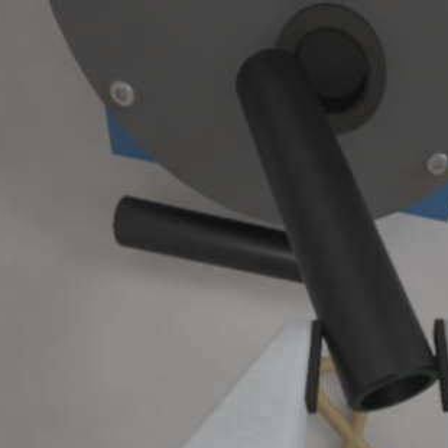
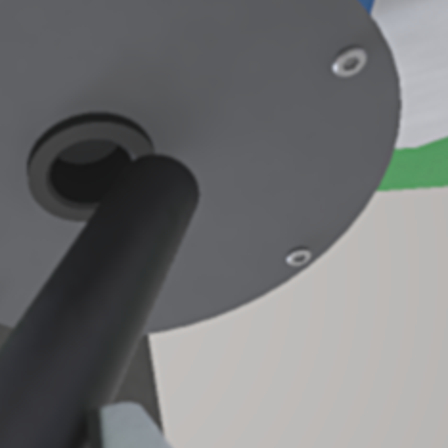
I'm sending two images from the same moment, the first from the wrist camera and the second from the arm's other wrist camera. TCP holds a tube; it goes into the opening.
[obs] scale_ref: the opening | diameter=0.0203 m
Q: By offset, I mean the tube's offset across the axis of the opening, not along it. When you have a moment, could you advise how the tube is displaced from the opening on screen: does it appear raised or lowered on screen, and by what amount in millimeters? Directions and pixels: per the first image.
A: Raised, 0.7 mm

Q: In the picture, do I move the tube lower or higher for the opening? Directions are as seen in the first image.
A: Move it lower in the picture.

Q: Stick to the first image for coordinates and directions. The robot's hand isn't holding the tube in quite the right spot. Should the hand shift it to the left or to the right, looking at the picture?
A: It should shift it to the right.

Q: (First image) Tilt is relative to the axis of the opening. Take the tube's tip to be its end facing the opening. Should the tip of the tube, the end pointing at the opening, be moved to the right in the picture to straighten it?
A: Yes

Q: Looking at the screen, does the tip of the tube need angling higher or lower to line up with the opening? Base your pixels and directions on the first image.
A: Lower
